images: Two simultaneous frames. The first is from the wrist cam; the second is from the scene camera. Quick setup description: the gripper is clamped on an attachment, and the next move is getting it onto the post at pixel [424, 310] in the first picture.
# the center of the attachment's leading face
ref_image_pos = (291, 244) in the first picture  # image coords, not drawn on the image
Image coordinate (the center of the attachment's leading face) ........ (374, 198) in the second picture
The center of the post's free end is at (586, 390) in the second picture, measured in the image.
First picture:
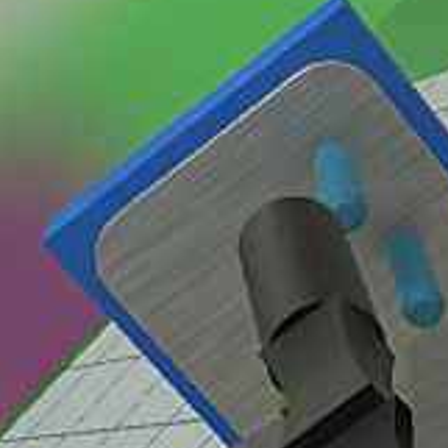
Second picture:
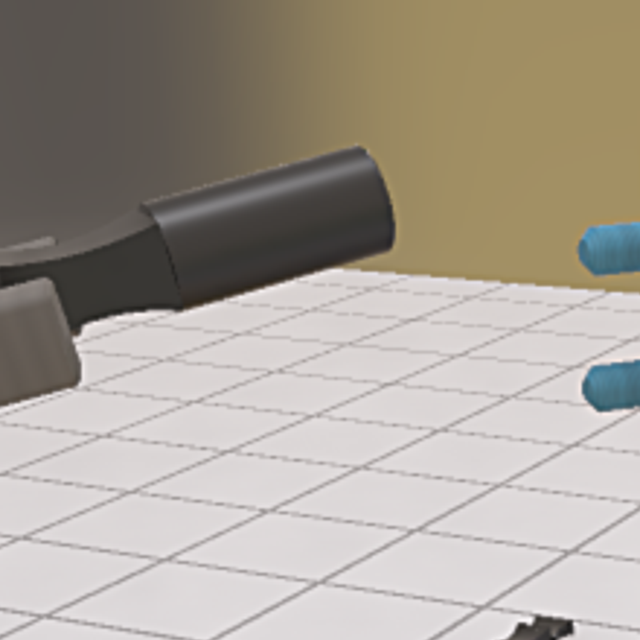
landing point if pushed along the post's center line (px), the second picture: (569, 182)
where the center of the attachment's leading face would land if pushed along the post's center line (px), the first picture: (286, 186)

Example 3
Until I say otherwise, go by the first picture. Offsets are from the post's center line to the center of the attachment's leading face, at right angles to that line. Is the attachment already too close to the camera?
Yes

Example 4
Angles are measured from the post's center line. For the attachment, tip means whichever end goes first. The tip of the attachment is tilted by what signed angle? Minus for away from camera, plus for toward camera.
+9°

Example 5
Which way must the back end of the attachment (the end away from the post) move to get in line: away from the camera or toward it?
Toward it

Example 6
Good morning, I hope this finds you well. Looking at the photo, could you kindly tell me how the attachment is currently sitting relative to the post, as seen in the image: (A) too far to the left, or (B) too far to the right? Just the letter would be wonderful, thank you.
A
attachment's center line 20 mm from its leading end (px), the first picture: (320, 333)
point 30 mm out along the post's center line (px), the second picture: (341, 422)
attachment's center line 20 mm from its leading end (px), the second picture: (198, 247)
